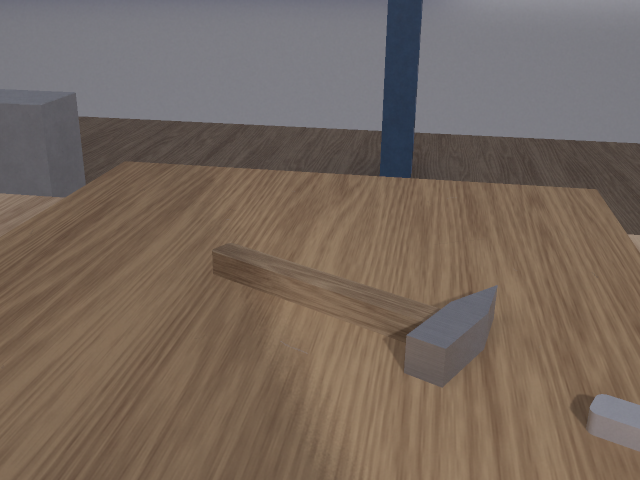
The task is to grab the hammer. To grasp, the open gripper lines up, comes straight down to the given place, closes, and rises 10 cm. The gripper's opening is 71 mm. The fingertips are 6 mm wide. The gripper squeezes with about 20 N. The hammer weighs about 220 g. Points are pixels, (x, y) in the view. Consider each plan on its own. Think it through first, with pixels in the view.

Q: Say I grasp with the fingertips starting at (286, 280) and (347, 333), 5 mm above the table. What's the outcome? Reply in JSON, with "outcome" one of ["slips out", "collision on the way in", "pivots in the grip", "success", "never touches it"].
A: Way in: a finger hits the hammer at (276, 263).
Answer: {"outcome": "collision on the way in"}

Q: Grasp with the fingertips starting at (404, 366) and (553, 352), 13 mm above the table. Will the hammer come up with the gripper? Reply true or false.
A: Way in: clear.
The fingers overlap it by 7 mm from their tips.
They only catch its edge, so the first finger pushes it aside.
Answer: false
